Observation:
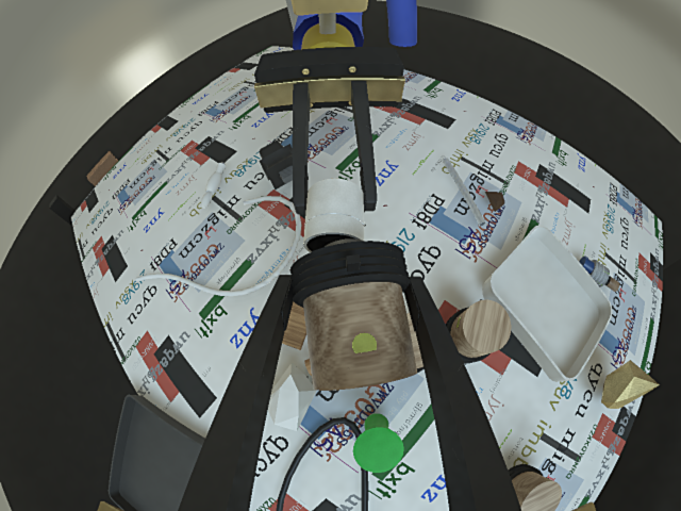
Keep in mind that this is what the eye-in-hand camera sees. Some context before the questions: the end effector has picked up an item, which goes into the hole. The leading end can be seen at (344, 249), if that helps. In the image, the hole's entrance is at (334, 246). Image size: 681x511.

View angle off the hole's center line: 65.9°
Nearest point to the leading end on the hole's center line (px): (333, 253)
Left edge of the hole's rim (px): (306, 246)
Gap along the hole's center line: 3.5 mm
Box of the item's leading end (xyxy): [321, 238, 368, 258]
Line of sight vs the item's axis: 67.0°
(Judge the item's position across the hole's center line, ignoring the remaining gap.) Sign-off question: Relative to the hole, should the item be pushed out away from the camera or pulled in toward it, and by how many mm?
Out away from the camera, 4.6 mm
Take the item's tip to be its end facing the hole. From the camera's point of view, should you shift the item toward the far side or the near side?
The far side
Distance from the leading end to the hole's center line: 6.9 mm
